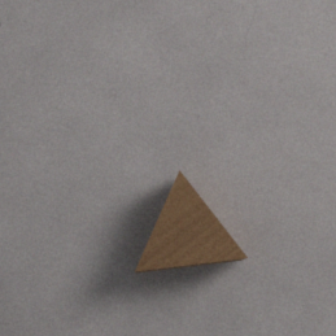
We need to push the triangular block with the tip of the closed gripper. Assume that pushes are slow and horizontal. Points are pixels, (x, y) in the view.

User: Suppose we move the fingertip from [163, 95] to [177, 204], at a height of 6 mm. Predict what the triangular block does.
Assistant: It slides along with almost no turn.
